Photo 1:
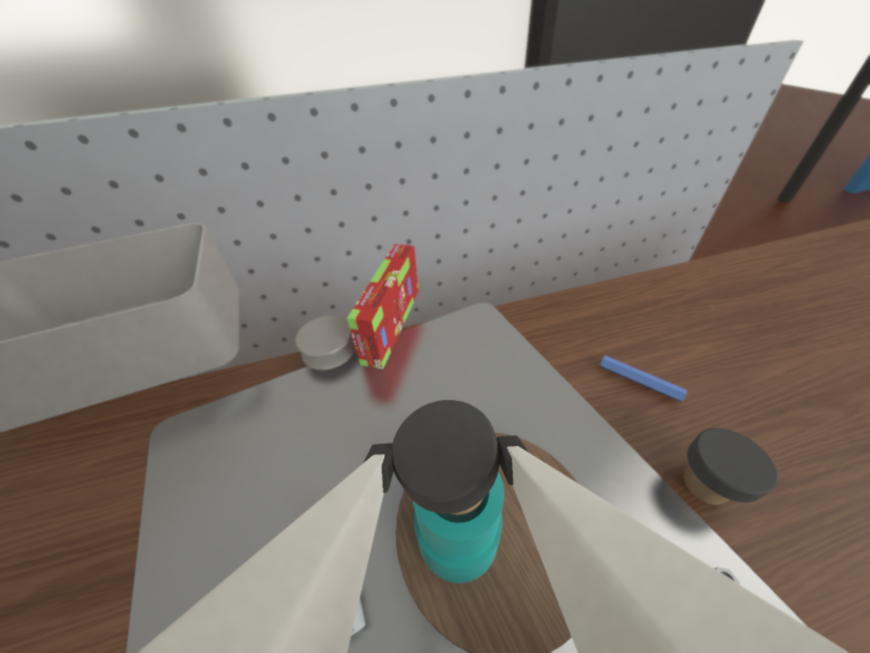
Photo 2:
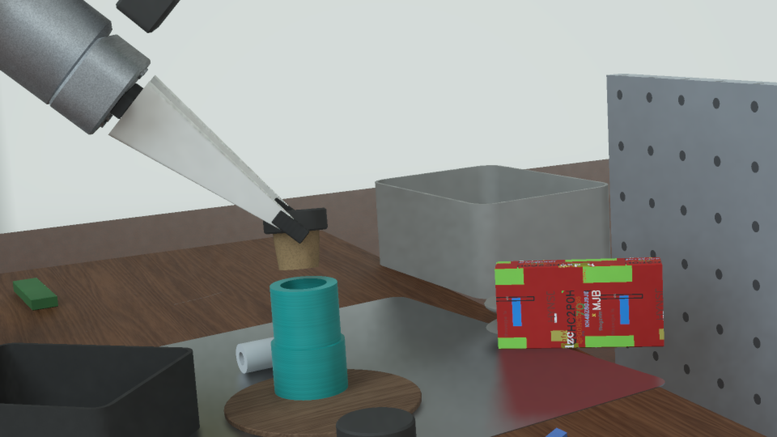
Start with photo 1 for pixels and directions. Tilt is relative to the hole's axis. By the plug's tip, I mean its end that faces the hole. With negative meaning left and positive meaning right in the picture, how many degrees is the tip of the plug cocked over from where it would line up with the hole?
9.3°
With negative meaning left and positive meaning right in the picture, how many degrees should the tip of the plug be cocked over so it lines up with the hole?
-9.3°
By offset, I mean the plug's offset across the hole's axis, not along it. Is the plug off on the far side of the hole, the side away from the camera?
No
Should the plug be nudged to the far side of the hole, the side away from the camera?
Yes
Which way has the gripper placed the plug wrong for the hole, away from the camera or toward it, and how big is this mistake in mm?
Toward the camera, 1.8 mm.
